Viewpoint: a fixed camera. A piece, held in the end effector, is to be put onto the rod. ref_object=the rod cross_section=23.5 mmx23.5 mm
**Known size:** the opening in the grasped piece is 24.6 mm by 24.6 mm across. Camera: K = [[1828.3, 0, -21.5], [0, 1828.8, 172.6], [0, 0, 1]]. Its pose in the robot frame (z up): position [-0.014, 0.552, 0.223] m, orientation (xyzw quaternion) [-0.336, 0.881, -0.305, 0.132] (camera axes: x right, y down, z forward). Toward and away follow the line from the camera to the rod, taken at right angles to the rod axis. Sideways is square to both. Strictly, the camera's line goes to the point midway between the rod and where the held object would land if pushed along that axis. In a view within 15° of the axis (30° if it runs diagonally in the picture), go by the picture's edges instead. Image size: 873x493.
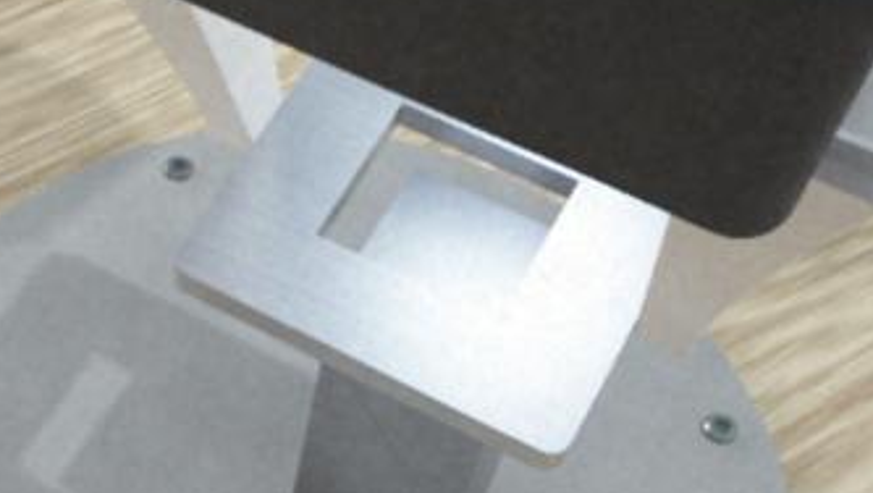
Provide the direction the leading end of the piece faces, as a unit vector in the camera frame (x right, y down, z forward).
[0.06, 0.60, 0.80]
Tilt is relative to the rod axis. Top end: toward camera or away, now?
toward
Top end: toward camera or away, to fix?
away
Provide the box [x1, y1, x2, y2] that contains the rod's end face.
[336, 167, 583, 372]
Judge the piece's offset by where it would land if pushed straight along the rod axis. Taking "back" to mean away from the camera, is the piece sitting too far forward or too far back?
too far back
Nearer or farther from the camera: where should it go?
nearer
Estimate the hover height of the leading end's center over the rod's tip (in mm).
4.6 mm
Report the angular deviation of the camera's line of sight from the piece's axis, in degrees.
36°
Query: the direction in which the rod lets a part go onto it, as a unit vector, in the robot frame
[0.00, 0.00, -1.00]
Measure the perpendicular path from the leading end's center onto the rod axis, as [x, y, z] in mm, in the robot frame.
[-3.7, 0.2, 0.0]
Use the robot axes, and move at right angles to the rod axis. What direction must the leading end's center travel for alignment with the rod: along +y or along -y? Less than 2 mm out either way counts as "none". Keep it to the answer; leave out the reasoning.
none
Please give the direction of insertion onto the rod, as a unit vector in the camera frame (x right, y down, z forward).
[0.03, 0.63, 0.78]
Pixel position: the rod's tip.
(461, 265)
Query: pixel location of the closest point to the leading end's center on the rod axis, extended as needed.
(467, 244)
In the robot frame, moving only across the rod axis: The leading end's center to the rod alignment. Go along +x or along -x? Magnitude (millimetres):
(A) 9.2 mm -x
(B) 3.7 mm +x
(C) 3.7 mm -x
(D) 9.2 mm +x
C
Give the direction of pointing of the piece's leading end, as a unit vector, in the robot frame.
[0.00, -0.05, -1.00]
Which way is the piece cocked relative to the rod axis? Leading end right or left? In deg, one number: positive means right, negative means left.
1
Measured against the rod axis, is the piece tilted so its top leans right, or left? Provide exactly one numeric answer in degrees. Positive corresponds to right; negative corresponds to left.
-1
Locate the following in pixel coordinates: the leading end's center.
(443, 228)
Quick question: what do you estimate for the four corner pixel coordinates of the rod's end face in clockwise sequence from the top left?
(416, 167), (583, 243), (509, 372), (336, 288)
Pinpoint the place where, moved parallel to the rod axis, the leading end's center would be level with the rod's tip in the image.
(437, 249)
